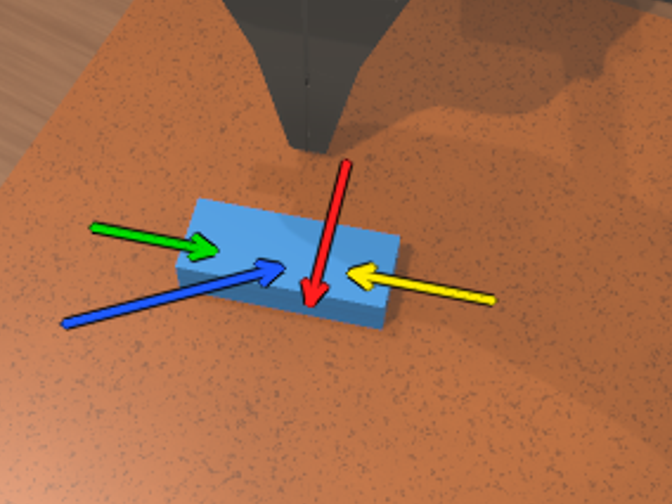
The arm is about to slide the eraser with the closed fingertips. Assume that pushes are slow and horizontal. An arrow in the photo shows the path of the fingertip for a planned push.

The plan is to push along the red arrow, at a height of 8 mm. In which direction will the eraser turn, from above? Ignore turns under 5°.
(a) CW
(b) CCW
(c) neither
a

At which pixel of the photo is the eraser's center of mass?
(289, 263)

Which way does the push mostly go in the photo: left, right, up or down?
down
